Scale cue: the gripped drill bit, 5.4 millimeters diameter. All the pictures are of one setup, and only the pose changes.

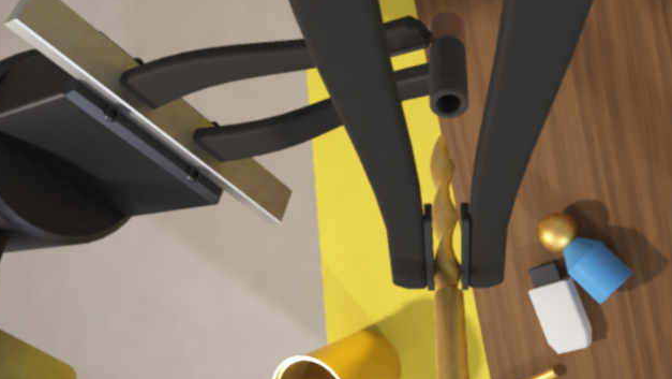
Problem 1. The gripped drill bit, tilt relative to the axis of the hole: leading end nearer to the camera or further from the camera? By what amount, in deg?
Further, 2°
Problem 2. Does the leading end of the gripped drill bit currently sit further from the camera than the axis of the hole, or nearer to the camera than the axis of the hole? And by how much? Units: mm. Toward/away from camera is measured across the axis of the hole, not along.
Further, 2.5 mm
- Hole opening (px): (449, 105)

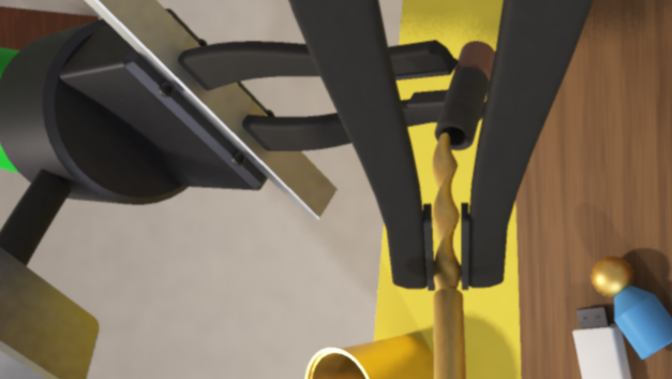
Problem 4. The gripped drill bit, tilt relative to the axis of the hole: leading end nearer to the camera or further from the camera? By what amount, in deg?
Further, 3°
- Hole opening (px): (453, 137)

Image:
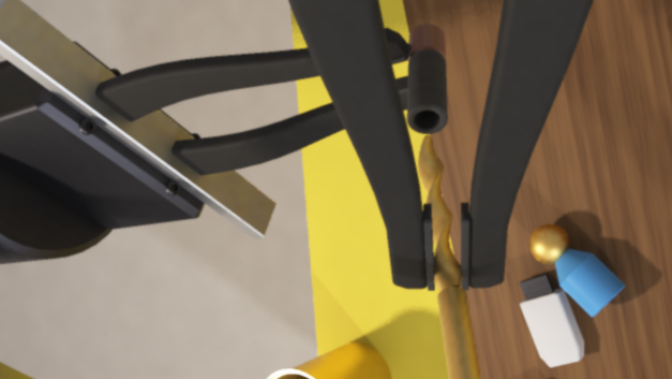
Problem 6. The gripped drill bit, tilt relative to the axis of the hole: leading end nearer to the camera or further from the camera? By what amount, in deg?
0°
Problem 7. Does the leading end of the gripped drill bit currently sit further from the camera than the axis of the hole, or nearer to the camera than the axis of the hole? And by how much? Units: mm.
Further, 3.9 mm
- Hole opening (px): (427, 120)

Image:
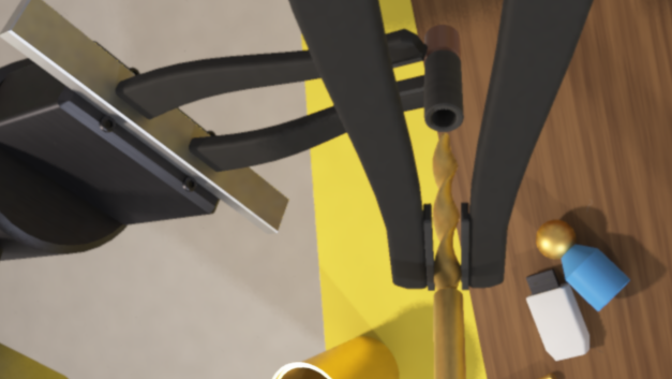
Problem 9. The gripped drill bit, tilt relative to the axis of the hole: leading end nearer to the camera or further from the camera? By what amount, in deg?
0°
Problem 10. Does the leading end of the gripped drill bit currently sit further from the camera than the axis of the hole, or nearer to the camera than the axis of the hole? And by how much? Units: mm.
0.0 mm
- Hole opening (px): (444, 119)

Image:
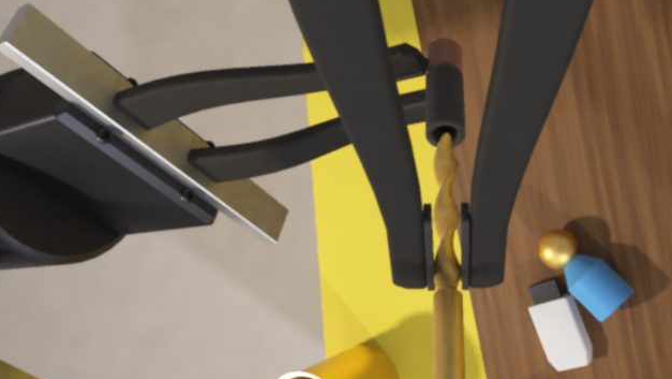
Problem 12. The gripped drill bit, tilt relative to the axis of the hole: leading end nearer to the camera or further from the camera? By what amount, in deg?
0°
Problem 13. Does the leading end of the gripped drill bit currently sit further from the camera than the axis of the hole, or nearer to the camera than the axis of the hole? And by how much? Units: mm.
0.0 mm
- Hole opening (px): (445, 135)

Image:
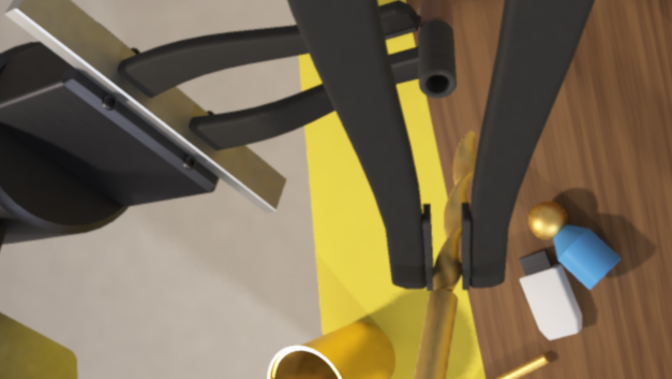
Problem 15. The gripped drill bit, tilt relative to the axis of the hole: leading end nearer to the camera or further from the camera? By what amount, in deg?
Nearer, 2°
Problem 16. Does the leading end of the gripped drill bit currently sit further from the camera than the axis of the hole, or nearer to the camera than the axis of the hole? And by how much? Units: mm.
Nearer, 0.5 mm
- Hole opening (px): (437, 85)

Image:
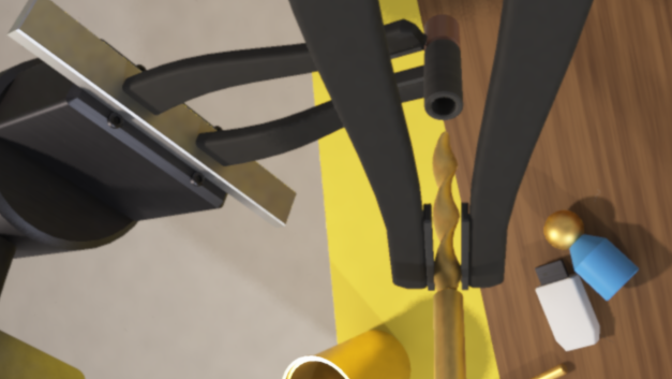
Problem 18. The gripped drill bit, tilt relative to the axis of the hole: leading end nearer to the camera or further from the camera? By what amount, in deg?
Nearer, 1°
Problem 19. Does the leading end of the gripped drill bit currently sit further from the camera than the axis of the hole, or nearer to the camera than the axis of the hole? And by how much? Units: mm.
0.0 mm
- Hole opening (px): (443, 107)

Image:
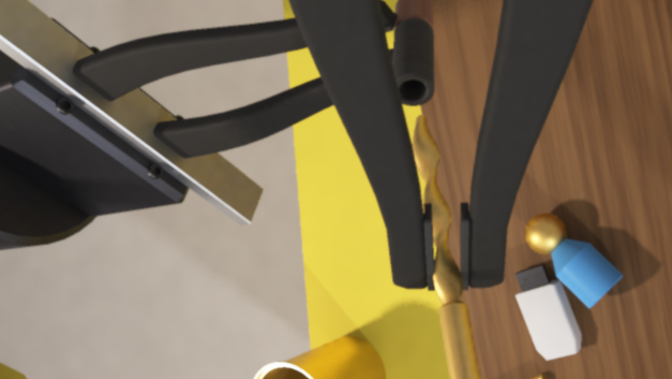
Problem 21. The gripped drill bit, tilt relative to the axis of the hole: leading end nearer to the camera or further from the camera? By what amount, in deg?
Nearer, 17°
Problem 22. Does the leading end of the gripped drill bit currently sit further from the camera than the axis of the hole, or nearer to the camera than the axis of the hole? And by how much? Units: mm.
Further, 3.8 mm
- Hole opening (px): (412, 91)
